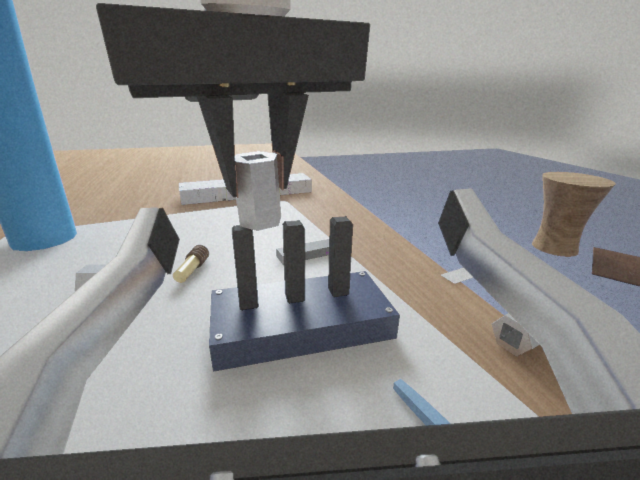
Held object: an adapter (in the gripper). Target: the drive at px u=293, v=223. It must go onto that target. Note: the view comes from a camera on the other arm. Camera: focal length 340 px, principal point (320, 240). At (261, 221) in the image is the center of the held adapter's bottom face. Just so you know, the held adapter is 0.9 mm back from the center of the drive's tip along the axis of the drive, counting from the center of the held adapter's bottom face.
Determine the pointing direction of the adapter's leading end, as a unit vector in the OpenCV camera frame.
[0.02, 0.89, 0.46]
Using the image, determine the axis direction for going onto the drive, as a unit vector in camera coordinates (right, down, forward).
[-0.01, 0.91, 0.41]
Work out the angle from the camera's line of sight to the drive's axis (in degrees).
69
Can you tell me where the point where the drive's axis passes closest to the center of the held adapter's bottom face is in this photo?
(293, 221)
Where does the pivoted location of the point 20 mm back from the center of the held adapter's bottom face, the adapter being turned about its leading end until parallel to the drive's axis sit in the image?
(259, 190)
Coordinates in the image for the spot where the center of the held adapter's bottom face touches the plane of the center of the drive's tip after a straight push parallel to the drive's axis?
(261, 223)
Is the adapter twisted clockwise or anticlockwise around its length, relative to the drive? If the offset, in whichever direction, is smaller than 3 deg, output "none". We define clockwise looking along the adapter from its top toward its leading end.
Anticlockwise
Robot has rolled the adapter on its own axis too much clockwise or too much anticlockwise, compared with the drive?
anticlockwise
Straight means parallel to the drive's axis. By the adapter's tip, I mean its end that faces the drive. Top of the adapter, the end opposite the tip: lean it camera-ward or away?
Away
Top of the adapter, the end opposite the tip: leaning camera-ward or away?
Camera-ward
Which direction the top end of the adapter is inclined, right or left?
It is inclined to the left.
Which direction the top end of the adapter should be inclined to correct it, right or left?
It should be inclined to the right.
